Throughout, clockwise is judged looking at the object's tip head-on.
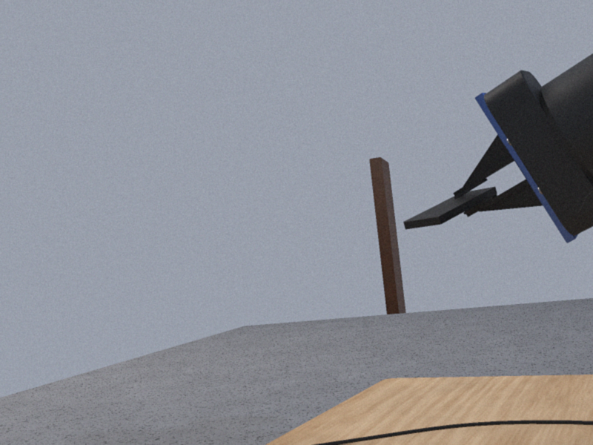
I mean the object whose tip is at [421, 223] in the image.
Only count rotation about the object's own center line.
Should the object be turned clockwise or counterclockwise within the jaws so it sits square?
Counterclockwise

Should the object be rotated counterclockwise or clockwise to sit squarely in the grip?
Counterclockwise
